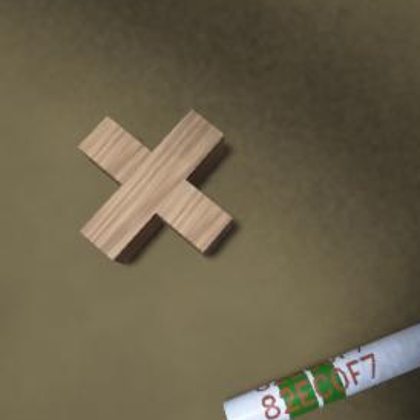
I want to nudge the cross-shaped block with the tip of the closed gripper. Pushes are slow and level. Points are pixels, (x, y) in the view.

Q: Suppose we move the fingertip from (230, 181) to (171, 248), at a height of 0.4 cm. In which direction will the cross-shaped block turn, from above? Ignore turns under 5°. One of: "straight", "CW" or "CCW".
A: CW
